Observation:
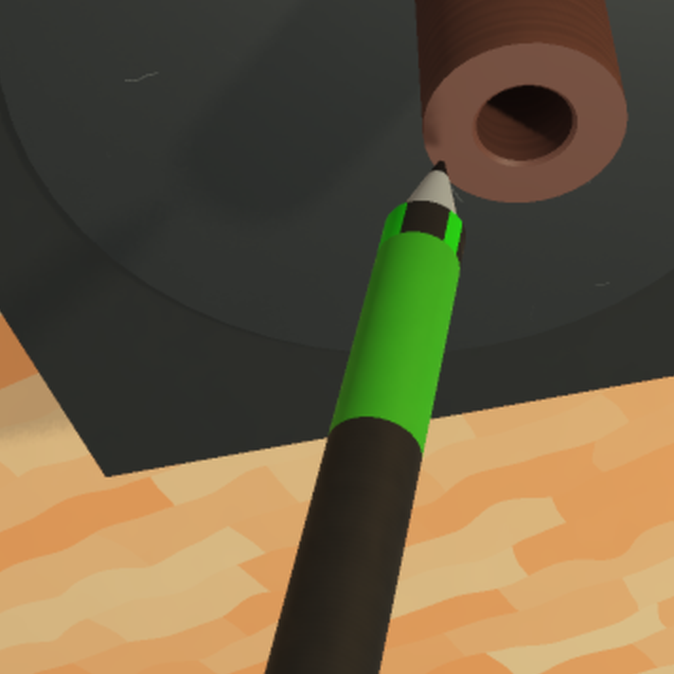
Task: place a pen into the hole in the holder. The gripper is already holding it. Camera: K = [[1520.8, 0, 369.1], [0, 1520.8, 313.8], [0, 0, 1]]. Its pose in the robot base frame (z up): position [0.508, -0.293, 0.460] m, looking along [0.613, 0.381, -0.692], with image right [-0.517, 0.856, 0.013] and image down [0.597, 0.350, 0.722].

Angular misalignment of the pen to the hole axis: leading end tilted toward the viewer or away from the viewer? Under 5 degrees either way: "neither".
away
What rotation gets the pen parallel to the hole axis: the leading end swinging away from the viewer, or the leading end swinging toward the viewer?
toward
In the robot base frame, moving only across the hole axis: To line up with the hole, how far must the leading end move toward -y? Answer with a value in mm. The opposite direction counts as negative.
-6.1
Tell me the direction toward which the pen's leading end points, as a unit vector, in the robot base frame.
[-0.02, 0.20, -0.98]
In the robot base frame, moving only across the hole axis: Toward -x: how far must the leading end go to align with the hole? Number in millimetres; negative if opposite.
+7.1
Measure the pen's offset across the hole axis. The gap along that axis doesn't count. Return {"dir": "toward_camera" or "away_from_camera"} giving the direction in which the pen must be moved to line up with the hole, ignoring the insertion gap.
{"dir": "toward_camera"}
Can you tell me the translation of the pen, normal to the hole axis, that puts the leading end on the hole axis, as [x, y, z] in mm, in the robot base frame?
[-7.1, 6.1, 0.0]
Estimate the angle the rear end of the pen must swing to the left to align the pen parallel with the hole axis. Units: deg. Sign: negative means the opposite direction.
-10
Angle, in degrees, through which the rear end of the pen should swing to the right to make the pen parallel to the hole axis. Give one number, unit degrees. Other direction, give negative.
+10
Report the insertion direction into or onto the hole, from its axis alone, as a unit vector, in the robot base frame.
[0.00, 0.00, -1.00]
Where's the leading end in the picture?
[441, 163]
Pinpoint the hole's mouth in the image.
[524, 126]
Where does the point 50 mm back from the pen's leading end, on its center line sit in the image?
[360, 510]
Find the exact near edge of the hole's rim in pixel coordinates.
[521, 88]
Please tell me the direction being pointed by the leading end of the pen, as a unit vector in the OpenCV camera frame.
[0.17, -0.65, 0.74]
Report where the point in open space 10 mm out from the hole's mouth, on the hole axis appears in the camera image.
[532, 188]
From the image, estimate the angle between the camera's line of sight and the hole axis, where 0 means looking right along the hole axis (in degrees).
40 degrees
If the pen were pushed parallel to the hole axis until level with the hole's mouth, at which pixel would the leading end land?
[440, 148]
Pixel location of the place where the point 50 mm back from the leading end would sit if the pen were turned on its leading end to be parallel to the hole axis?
[468, 550]
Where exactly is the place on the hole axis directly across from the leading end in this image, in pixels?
[526, 141]
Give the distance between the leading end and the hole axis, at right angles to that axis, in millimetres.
9.4 mm
